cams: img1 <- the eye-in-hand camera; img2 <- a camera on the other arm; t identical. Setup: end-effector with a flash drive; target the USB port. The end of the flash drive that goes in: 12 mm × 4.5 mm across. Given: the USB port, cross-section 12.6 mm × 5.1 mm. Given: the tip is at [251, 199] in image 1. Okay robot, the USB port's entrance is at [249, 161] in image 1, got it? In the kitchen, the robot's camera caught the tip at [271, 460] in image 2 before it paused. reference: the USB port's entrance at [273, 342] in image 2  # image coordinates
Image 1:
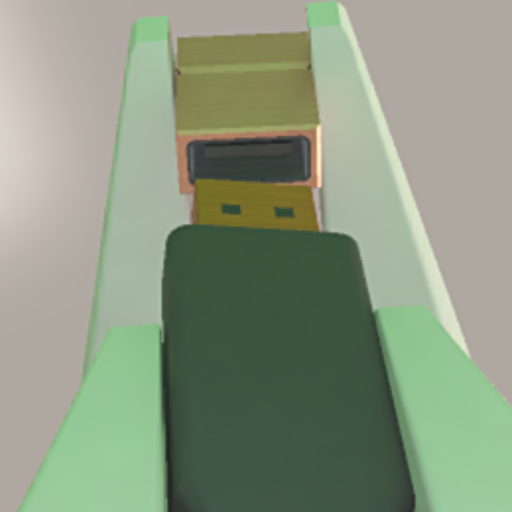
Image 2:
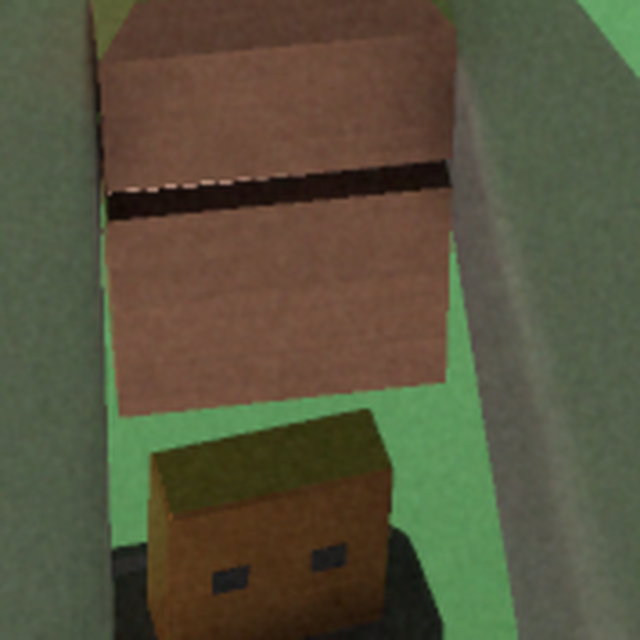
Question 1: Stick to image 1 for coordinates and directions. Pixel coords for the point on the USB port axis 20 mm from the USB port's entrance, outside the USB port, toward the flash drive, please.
[255, 269]
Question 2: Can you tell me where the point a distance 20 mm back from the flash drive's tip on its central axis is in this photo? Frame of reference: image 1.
[265, 316]
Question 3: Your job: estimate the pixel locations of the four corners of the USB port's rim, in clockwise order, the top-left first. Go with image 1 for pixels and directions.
[189, 143], [306, 138], [307, 178], [192, 183]
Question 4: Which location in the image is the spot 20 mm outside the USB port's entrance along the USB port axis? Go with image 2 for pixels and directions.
[277, 613]
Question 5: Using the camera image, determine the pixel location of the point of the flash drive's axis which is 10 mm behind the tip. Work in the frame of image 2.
[266, 587]
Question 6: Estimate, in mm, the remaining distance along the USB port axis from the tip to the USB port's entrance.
10.5 mm
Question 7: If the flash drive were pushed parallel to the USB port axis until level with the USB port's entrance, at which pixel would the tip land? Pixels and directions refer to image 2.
[269, 312]
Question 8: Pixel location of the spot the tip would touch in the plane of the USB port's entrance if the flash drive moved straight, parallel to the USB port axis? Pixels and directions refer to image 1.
[248, 146]
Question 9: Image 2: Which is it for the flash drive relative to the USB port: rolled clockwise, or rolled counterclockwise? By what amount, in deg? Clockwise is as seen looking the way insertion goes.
9° clockwise
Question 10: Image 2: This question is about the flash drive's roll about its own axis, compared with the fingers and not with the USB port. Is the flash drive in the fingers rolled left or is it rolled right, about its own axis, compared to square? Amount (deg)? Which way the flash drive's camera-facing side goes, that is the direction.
9° right
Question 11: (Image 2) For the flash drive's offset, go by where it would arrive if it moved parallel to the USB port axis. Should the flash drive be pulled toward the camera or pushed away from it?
pulled
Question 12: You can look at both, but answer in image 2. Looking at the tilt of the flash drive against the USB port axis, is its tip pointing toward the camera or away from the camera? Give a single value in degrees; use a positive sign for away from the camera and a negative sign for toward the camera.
-1
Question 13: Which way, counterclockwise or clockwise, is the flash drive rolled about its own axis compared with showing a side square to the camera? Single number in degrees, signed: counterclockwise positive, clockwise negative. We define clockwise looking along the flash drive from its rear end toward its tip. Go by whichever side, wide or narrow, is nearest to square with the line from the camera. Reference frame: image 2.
-17
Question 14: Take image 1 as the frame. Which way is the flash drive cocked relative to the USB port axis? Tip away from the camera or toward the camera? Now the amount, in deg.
1° away
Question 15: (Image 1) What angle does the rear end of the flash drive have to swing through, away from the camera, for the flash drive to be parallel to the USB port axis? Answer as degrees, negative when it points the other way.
1
